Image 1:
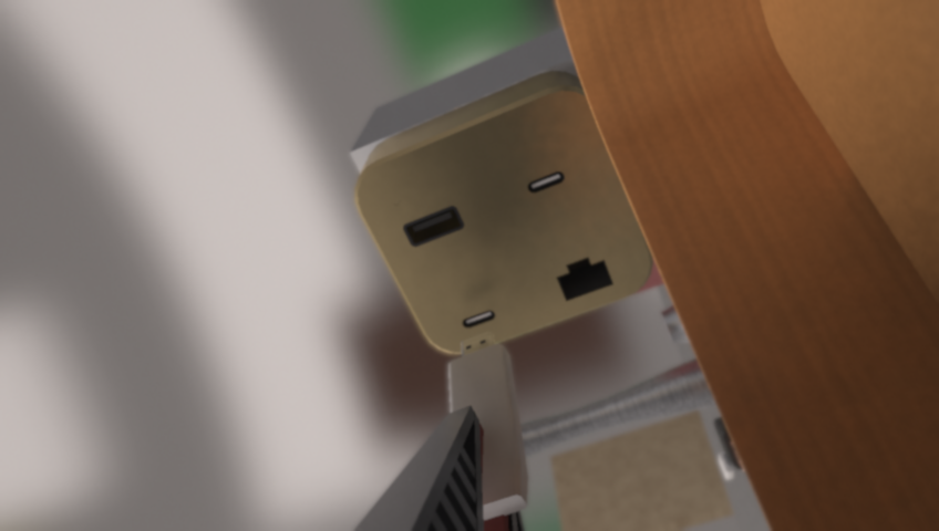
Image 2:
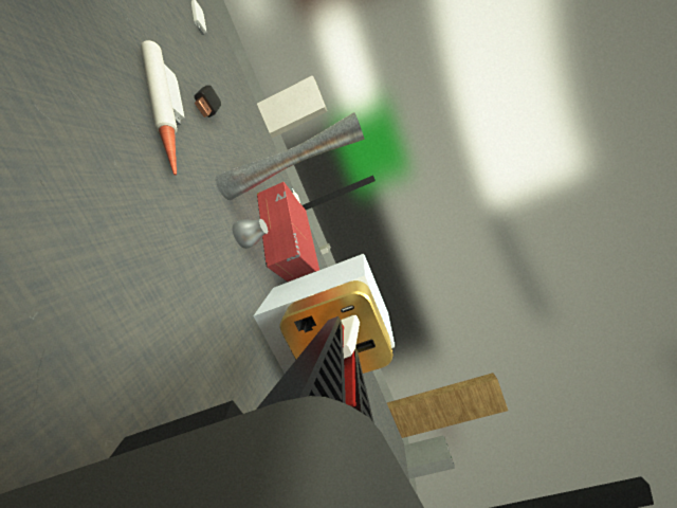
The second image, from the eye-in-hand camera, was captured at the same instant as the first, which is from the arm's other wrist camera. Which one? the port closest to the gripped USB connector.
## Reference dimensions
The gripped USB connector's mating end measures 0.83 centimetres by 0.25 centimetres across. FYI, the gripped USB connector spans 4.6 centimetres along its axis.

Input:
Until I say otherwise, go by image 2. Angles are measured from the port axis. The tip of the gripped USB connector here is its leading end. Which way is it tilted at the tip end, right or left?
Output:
right
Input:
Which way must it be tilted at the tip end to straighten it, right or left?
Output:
left
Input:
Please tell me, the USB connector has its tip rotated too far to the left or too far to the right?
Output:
Too far to the right.
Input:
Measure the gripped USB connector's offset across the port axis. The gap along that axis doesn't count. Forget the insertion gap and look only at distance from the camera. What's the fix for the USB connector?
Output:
Move it toward the camera.
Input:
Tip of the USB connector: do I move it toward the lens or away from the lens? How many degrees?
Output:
Toward the lens, 10.5°
